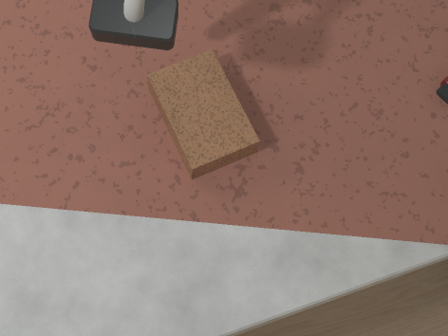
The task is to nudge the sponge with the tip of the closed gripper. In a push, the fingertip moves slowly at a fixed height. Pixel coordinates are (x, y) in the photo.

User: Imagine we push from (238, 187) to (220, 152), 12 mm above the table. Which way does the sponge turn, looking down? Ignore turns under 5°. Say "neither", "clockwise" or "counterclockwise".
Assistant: neither

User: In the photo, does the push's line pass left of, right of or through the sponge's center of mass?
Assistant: Through it

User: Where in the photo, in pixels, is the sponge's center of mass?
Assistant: (201, 113)

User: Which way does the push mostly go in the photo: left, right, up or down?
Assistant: up
